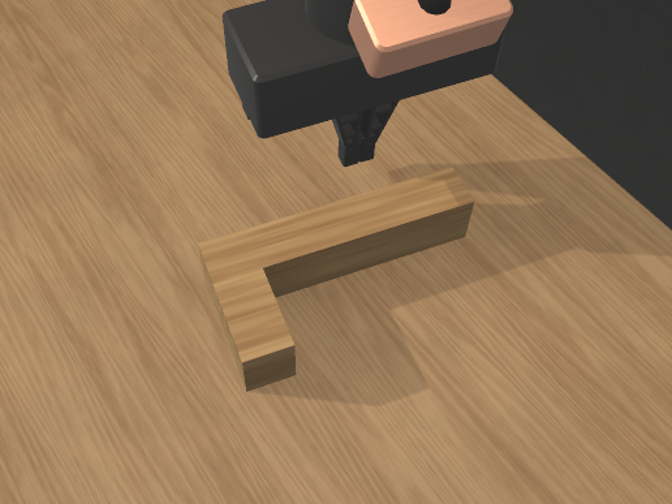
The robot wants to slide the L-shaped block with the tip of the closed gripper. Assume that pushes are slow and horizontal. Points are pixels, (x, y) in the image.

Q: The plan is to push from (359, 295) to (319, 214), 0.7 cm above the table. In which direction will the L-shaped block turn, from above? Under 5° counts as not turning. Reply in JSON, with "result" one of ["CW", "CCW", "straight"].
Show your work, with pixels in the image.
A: In the image, it goes mostly up.
The center of mass is at (318, 260). Projected to the push's height, it's at (317, 270).
The push's line passes right of the center of mass.
Pushing up, right of the center of mass, turns it counterclockwise.
Answer: {"result": "CCW"}
